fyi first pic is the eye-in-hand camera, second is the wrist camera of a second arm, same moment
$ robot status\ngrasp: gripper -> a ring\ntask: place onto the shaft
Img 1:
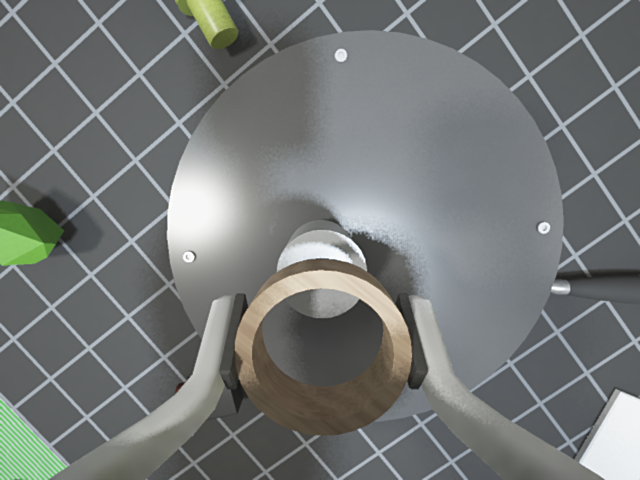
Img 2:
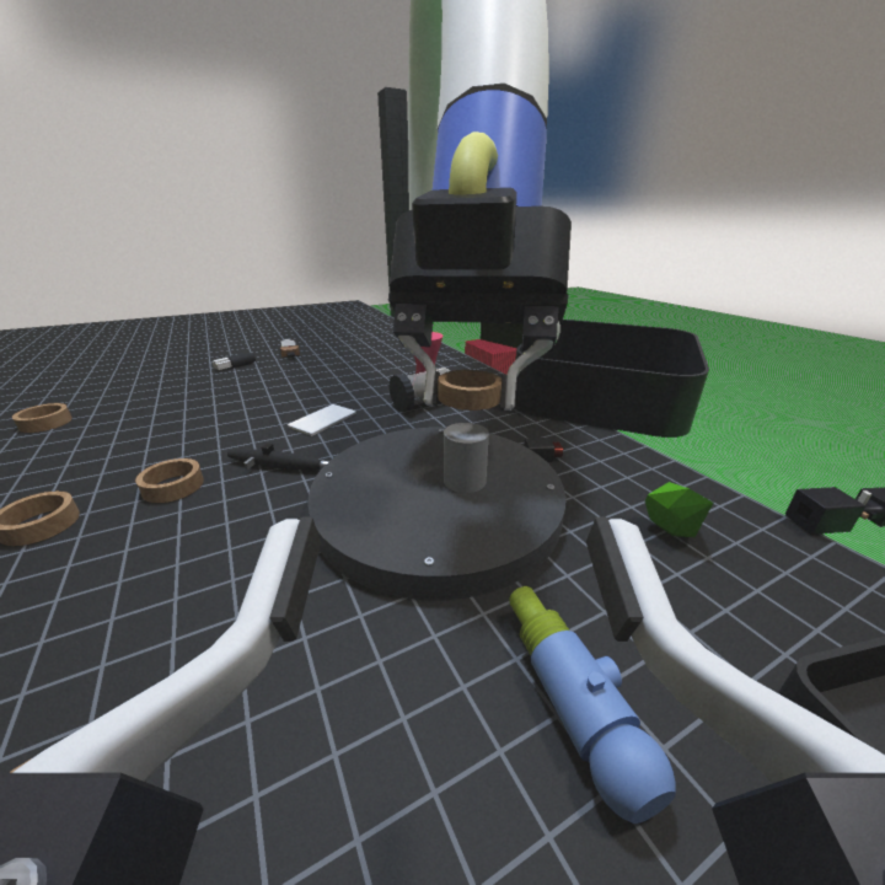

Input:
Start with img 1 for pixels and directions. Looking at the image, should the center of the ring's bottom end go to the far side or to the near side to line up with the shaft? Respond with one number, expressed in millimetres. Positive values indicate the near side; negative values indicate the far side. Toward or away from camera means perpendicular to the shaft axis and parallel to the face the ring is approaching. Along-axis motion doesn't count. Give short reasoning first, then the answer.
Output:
Img 1: leading end at (322, 331), shaft at (321, 274)
Img 2: leading end at (469, 398), shaft at (466, 432)
Let g be the gap along the axis, d the offset away from img 1's camera, and s the offset to the right in img 1
s ≈ -0.4 mm
In img 1 it looks 12.5 mm out along the axis: 0.25 g + 0.97 d + 0.01 s = 12.5
In img 2 it looks 18.5 mm out along the axis: 0.89 g + 0.45 d + 0.04 s = 18.5
Solving: g = 16.4 mm, d = 8.7 mm
So: 8.7
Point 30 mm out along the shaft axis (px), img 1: (323, 317)
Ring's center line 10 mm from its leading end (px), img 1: (322, 354)
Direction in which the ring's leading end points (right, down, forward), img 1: [0.03, -0.15, 0.99]
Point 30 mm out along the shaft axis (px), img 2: (467, 380)
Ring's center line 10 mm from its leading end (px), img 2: (470, 380)
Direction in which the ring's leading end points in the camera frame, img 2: [-0.02, 0.89, 0.46]
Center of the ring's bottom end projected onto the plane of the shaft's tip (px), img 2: (468, 425)
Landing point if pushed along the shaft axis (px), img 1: (321, 305)
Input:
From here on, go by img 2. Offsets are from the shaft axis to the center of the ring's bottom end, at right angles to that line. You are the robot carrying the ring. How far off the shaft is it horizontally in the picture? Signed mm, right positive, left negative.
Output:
+1.0 mm
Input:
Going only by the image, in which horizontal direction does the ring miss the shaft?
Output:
Rightward
